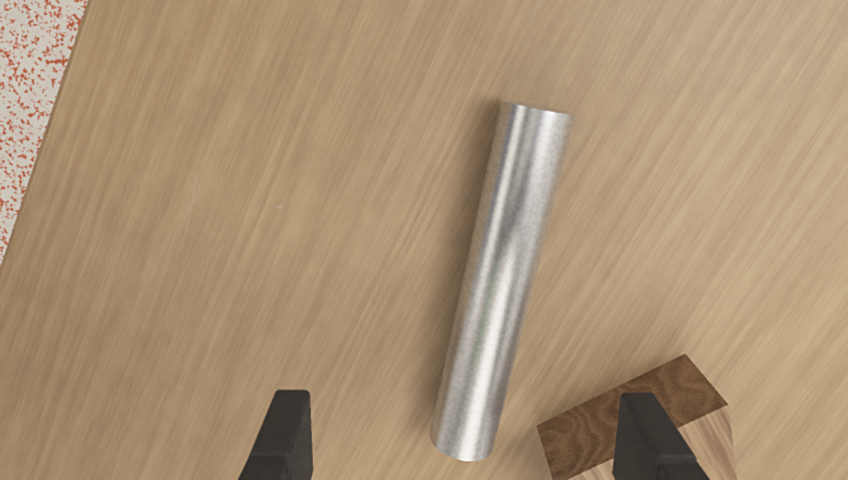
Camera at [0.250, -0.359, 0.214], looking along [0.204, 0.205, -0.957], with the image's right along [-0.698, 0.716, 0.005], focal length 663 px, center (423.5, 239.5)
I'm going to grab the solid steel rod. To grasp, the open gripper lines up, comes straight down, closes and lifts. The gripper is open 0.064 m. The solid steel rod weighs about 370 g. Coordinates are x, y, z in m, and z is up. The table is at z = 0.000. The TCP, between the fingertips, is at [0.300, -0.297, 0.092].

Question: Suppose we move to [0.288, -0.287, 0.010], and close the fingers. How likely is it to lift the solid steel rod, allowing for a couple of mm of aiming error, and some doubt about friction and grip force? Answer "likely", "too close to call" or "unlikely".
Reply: too close to call

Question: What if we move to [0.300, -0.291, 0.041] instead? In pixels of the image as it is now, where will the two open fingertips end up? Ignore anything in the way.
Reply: [354, 343] and [578, 345]

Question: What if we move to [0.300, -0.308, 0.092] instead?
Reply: [272, 399] and [580, 401]

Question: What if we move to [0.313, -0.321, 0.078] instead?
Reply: [205, 365] and [486, 367]

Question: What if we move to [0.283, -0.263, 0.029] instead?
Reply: [463, 348] and [672, 350]

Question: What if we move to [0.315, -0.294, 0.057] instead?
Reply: [303, 399] and [543, 401]
